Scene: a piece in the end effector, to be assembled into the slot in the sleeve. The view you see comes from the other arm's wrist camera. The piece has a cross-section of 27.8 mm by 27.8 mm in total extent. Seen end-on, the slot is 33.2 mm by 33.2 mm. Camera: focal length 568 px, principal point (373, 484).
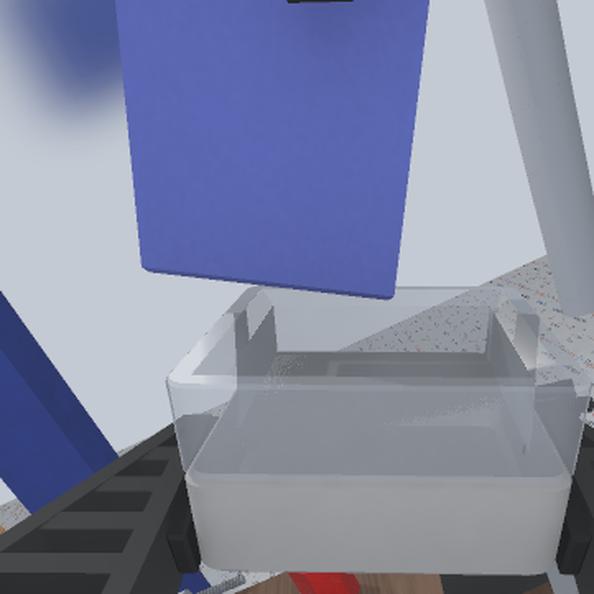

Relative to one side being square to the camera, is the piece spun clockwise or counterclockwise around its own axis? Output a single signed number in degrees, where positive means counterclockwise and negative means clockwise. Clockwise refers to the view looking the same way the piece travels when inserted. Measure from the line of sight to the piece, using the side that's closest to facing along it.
-9
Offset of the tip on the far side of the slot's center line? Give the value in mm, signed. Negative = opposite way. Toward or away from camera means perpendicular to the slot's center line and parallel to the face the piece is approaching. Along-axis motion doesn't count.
+7.4
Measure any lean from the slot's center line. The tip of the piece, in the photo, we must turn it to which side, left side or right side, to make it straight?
right
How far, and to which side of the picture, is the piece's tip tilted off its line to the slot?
6° to the left
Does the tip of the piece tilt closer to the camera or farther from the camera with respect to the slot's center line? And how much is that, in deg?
Closer, 1°
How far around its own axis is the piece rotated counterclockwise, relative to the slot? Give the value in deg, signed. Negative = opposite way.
-1
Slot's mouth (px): (380, 323)
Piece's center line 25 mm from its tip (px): (296, 24)
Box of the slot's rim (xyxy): [215, 291, 541, 370]
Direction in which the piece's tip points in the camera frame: [-0.10, 0.86, 0.51]
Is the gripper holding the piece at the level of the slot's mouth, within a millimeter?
No
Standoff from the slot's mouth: 5.7 mm
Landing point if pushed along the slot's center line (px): (293, 309)
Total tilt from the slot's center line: 6°
